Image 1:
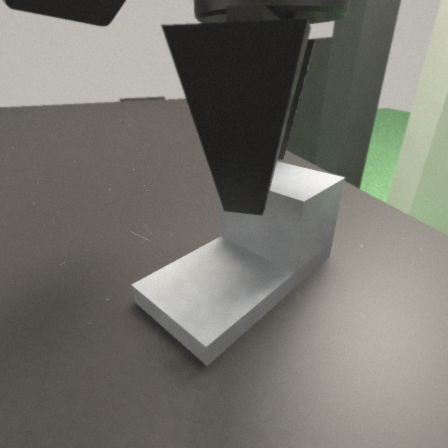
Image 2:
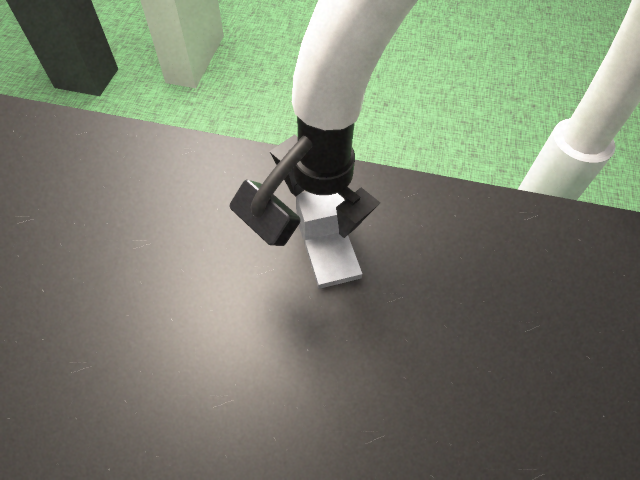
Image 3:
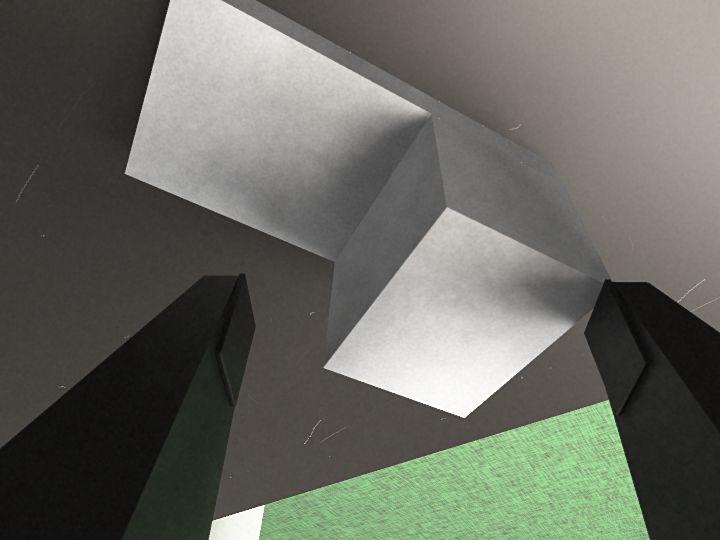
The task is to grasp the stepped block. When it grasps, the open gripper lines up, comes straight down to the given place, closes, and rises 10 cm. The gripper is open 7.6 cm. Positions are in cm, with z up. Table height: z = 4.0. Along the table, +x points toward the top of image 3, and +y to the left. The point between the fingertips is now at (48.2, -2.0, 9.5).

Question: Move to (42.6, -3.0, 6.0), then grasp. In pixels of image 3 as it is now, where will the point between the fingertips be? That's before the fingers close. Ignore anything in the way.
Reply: (431, 351)

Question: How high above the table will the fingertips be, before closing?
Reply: 2.0 cm

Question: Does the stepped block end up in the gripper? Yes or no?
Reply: No
